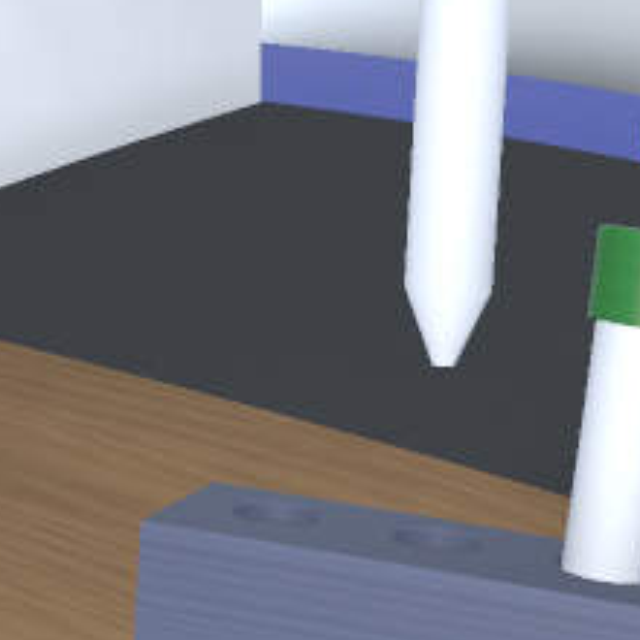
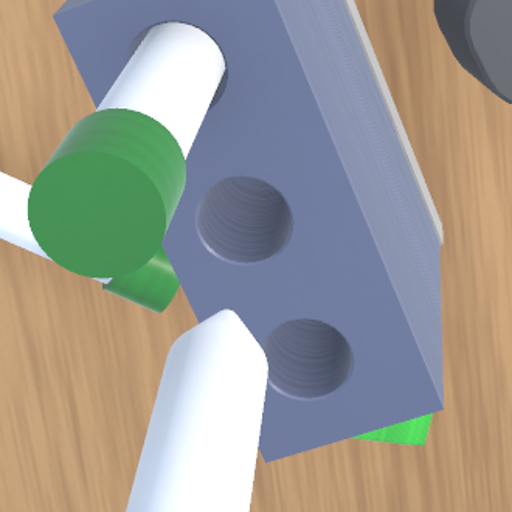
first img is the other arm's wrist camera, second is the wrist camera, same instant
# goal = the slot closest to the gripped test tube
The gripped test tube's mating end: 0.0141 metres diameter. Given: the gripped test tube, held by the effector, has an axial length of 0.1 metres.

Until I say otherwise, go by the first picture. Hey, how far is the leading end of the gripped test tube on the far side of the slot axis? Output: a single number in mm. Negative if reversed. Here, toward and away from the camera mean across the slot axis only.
0.3

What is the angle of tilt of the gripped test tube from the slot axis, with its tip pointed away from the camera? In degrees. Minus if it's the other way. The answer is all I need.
0.4

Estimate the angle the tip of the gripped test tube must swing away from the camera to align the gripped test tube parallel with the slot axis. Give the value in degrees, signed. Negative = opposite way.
-0.4

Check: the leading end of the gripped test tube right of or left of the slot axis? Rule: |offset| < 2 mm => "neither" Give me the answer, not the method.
Left
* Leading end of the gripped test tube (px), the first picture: (443, 365)
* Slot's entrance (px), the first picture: (437, 539)
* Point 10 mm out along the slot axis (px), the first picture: (444, 481)
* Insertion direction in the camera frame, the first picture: [-0.10, 0.93, 0.35]
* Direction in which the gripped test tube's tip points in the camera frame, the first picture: [-0.05, 0.93, 0.35]
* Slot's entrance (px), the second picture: (244, 221)
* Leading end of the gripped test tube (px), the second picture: (226, 319)
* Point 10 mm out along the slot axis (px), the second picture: (236, 247)
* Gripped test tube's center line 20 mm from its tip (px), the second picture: (210, 398)
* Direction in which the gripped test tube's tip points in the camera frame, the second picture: [0.01, -0.40, 0.92]
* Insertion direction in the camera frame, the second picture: [0.04, -0.36, 0.93]
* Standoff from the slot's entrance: 29.2 mm
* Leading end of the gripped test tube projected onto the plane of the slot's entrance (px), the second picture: (250, 234)
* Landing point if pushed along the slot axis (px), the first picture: (422, 536)

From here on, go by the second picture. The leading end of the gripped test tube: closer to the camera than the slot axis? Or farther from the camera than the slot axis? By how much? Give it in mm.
1.9 mm farther
